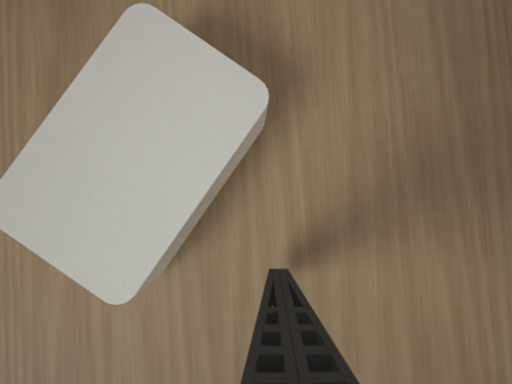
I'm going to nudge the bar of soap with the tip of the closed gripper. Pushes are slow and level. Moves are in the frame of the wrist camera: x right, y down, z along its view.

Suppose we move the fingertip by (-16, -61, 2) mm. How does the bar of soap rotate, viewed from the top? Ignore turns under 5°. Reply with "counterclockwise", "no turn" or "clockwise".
counterclockwise
